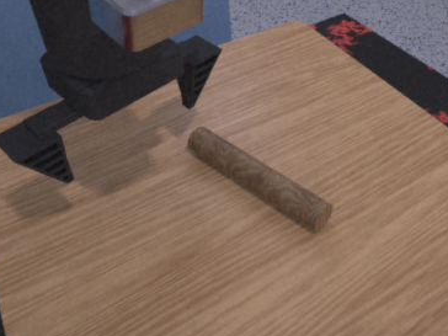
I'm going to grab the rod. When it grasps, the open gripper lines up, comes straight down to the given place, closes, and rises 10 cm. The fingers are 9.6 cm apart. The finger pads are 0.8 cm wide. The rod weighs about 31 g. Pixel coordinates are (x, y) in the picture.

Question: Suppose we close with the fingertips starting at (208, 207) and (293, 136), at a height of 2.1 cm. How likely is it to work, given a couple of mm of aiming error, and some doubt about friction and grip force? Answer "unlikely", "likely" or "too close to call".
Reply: unlikely
